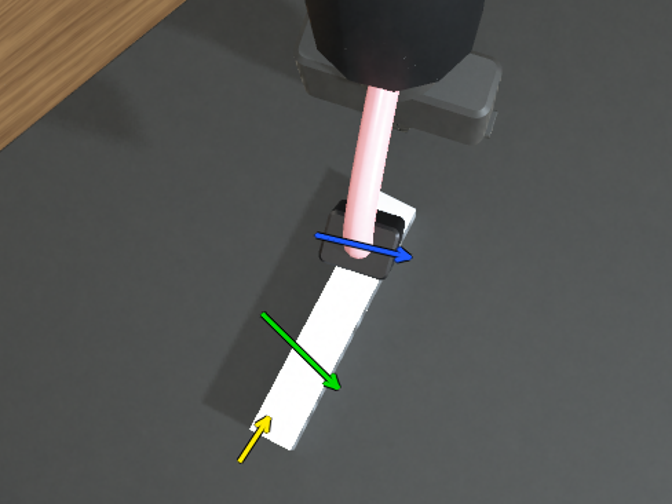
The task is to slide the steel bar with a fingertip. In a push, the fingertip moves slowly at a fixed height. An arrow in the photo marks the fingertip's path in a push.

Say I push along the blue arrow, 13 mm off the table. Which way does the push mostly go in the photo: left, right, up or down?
right

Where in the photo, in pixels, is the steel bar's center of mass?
(335, 319)

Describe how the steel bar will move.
It slides, and turns clockwise by about 25° (seen from above).
